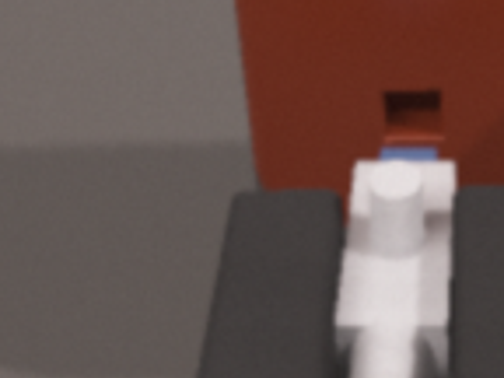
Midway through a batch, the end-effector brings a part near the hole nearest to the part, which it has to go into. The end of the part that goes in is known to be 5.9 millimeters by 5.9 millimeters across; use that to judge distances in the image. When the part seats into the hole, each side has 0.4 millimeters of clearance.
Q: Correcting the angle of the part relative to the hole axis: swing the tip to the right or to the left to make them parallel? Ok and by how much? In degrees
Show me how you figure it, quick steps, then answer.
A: Tip at x=409, y=169
20 mm back along its center line: x=398, y=309
If it were straight, that would be at x=404, y=309
The difference has a component of 6.2 px to the left
At about 10.53 px/mm, that's 6.2 / 10.53 = 0.6 mm
Its tail end leans asin(0.6 / 20) = 2° that way, so its tip points to the right
=> 2° left

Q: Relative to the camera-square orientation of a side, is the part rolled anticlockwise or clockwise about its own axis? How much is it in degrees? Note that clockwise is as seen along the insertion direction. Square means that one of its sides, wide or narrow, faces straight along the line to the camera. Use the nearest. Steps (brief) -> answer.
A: Across its tip, its midline runs from x=382, y=169 to x=437, y=169
Square to the camera, that would run from x=382, y=167 to x=437, y=171
So it's rolled about 6° anticlockwise
=> 6° anticlockwise

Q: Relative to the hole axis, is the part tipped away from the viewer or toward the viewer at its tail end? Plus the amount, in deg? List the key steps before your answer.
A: Tip at x=409, y=169
20 mm back along its center line: x=398, y=309
If it were straight, that would be at x=404, y=309
The difference has a component of 0.0 px toward the viewer
At about 7.68 px/mm, that's 0.0 / 7.68 = 0.0 mm
Its tail end leans asin(0.0 / 20) = 0° that way
=> 0°

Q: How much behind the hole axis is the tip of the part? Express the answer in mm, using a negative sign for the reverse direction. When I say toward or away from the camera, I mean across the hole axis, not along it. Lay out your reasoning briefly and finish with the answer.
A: Tip at x=409, y=169, hole at x=413, y=115
Gap along the axis ≈ 12.9 mm
Pushed straight in, it lands at x=412, y=94
Its miss has a component of 20.7 px toward the viewer
Scale that way ≈ 6.89 px/mm
Offset = 20.7 / 6.89 = 3.0 mm
=> -3.0

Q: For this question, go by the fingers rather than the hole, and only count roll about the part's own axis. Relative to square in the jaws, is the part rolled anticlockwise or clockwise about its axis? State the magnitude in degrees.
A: 0°

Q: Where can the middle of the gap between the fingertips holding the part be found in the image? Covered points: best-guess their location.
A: x=400, y=271

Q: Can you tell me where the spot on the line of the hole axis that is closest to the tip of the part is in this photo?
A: x=410, y=191
